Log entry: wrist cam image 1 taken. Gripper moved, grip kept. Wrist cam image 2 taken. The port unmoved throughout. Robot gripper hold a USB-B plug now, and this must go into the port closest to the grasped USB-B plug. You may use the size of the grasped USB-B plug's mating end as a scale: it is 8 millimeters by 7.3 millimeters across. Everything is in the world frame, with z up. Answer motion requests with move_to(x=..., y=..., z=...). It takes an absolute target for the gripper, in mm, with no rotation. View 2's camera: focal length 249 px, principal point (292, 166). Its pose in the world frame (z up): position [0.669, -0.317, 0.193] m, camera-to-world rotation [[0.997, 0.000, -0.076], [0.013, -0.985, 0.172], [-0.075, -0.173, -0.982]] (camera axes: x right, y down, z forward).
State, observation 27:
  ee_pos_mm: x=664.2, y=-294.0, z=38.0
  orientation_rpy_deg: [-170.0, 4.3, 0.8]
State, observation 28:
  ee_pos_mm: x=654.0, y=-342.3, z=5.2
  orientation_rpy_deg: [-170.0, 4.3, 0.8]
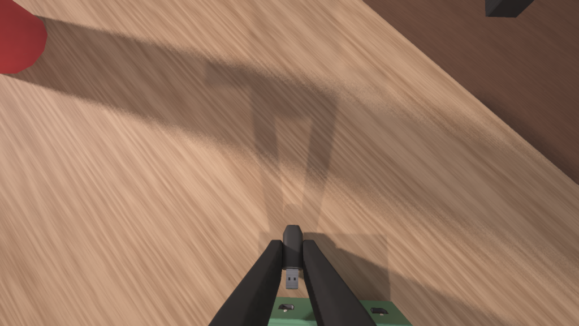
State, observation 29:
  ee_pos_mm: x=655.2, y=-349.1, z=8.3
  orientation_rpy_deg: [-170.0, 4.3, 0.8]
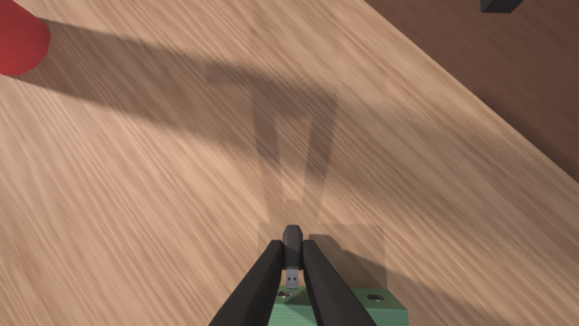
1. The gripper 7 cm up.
move_to(x=655.2, y=-349.1, z=78.3)
